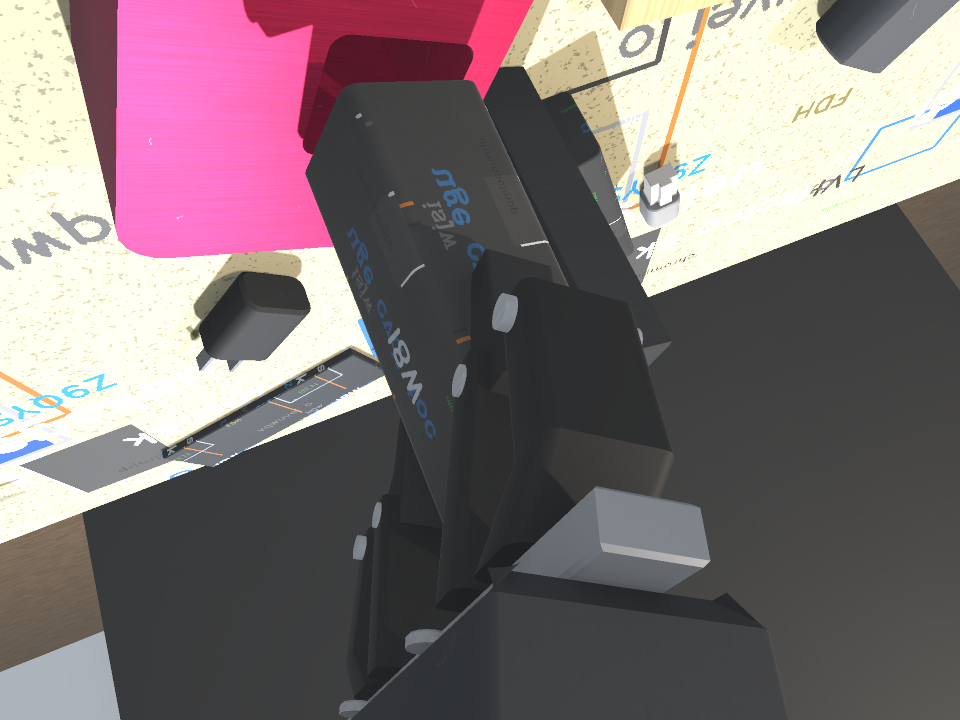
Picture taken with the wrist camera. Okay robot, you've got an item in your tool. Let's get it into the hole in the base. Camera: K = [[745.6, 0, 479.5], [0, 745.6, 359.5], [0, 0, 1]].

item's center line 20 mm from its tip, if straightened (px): (423, 212)
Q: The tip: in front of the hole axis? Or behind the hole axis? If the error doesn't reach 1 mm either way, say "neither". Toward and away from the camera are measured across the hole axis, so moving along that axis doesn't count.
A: neither
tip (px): (388, 129)
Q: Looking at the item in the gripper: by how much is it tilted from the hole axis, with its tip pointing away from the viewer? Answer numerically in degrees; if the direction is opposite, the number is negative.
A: -10
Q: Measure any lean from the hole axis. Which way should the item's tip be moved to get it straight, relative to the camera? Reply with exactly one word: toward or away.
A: away
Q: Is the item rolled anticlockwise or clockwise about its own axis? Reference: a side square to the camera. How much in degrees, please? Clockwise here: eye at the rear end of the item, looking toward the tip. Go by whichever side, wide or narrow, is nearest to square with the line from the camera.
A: 34° clockwise
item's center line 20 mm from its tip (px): (427, 220)
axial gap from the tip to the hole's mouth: 6 mm
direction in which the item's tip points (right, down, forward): [-0.38, -0.90, 0.20]
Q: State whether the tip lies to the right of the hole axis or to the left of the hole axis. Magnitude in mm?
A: 2 mm left
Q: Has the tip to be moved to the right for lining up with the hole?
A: yes
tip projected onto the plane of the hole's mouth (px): (378, 106)
